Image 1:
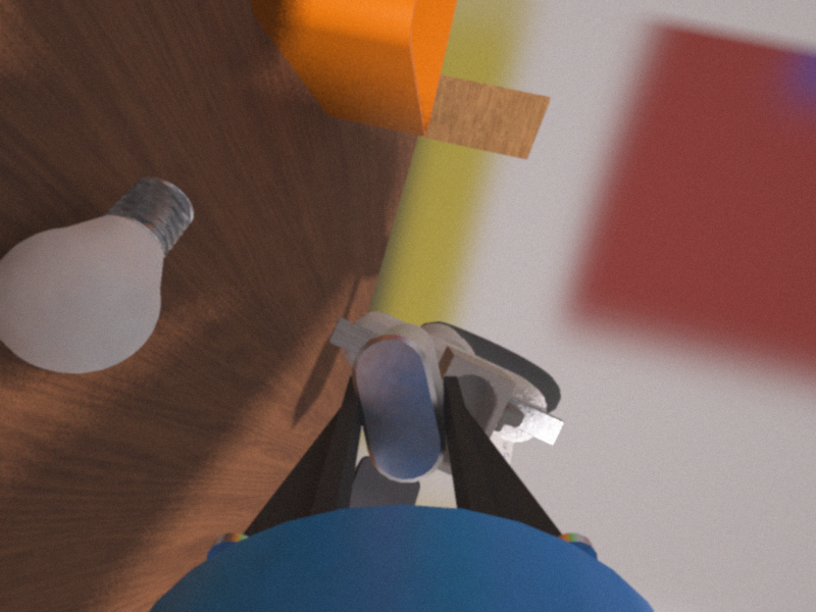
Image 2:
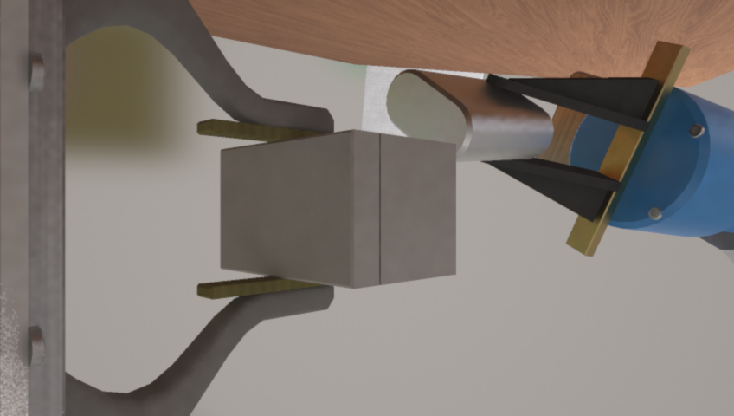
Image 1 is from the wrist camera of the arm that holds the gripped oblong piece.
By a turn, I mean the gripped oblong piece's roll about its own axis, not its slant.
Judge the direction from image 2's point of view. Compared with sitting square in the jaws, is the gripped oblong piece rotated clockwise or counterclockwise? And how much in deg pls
Clockwise, 13°

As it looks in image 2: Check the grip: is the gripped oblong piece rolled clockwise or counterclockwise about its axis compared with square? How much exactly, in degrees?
Clockwise, 13°

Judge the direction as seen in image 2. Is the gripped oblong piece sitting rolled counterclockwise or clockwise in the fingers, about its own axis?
Clockwise

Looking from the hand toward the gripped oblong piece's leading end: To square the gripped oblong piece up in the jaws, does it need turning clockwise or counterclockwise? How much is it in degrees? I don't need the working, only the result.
Clockwise, 13°
